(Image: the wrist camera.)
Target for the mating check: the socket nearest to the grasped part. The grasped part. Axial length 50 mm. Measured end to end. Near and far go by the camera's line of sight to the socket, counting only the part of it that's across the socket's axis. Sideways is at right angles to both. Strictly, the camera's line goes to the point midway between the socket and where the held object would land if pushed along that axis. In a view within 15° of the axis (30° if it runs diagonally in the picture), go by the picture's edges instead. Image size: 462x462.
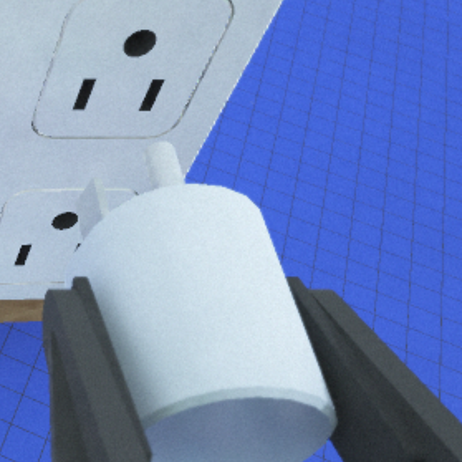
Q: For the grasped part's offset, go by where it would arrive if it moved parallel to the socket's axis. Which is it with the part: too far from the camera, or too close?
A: Too far from the camera, 1.8 mm.
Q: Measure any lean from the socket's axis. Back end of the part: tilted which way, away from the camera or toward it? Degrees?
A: Toward the camera, 4°
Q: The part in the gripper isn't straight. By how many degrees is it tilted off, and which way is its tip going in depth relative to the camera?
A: 4°, tip away from the camera
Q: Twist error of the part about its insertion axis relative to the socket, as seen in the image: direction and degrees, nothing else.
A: clockwise 11°
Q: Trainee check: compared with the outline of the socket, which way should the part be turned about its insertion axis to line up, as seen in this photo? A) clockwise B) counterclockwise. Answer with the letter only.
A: B
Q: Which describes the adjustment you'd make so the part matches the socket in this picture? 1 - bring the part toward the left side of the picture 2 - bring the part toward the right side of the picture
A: 2
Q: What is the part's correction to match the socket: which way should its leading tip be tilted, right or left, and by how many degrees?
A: Left, 5 degrees
